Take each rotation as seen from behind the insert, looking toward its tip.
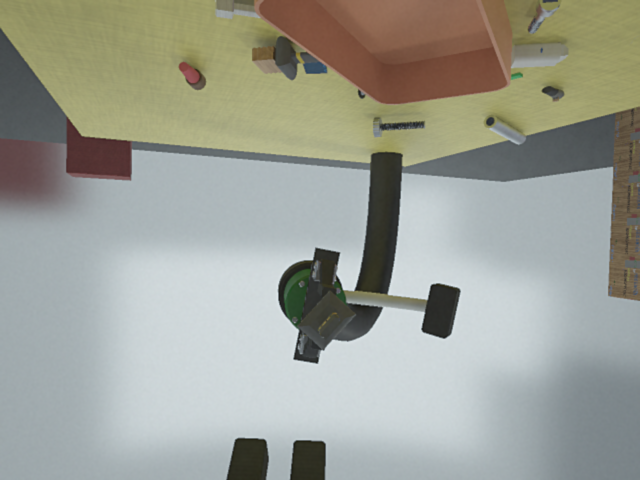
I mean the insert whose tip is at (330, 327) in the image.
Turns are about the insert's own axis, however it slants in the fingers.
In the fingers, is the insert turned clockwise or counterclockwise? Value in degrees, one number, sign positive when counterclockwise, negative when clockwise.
32
